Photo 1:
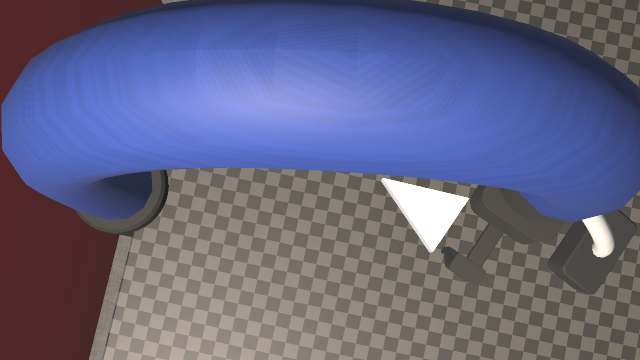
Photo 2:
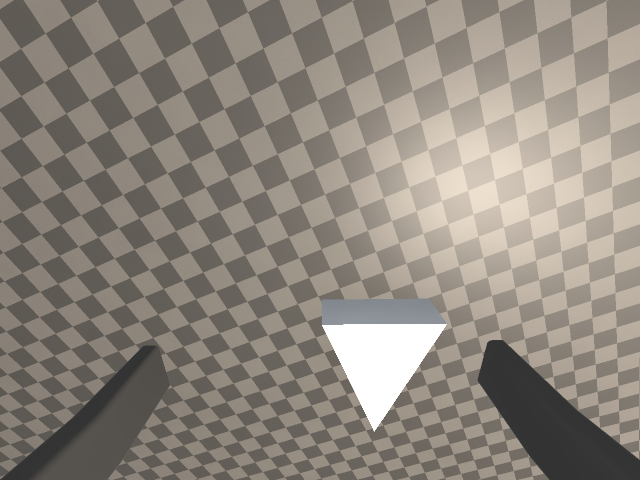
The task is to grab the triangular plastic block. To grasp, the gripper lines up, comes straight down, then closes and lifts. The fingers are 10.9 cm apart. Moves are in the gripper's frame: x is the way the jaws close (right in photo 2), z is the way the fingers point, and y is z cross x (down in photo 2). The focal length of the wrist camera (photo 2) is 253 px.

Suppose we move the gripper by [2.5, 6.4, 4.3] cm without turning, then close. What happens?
It's held firmly, and lifts cleanly.
